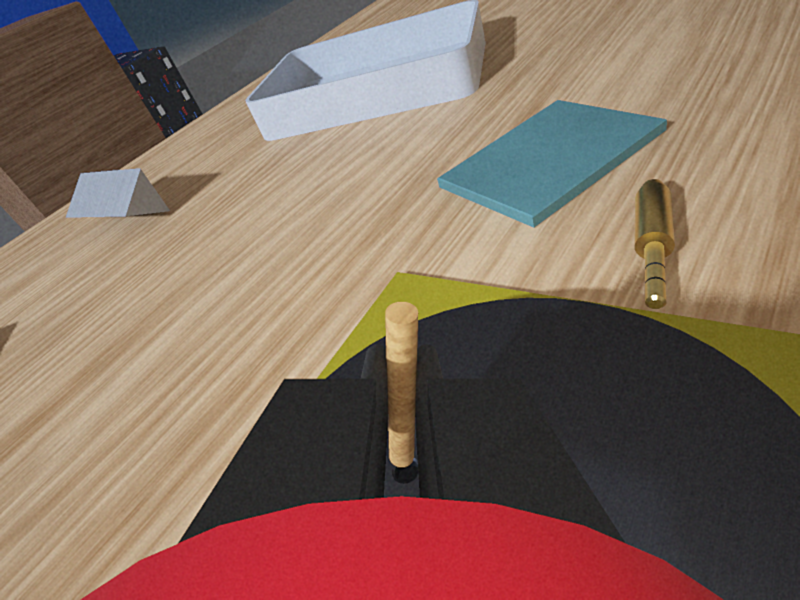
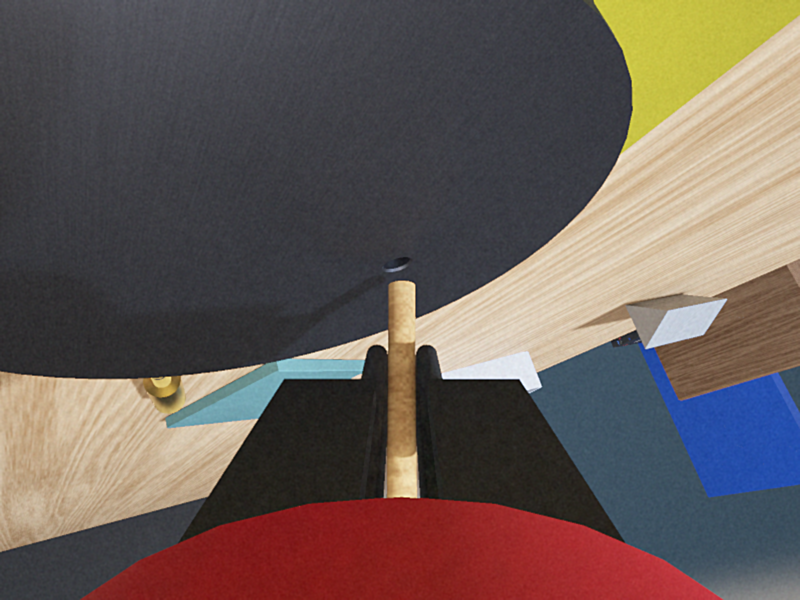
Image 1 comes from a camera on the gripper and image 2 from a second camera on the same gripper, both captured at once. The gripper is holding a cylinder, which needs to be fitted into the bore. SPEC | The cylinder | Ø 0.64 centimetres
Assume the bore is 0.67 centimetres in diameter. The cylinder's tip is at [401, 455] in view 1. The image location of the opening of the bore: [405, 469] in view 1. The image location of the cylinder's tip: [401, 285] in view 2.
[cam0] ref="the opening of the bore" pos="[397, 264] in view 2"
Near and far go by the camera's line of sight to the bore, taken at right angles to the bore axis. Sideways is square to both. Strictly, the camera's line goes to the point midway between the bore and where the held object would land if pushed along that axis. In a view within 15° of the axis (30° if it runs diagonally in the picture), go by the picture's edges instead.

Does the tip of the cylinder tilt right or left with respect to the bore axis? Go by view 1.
Left

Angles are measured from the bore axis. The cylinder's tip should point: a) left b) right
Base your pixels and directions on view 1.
b

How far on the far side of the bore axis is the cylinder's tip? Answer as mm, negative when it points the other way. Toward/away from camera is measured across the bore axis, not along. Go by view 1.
0.8

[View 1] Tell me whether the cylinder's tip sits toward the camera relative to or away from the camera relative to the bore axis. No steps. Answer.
Away

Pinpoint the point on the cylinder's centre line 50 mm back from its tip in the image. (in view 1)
[401, 315]

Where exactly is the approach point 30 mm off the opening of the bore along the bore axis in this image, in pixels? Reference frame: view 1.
[369, 403]

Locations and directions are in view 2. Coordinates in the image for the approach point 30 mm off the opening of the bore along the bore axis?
[434, 382]

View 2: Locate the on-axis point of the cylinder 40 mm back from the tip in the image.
[401, 458]

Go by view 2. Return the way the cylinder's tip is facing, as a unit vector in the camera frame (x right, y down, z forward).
[0.00, -0.95, 0.32]

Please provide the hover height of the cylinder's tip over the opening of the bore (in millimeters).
5.2 mm

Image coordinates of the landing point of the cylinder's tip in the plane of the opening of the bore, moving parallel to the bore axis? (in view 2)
[395, 266]

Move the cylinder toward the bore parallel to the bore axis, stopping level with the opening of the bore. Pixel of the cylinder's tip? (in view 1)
[407, 466]
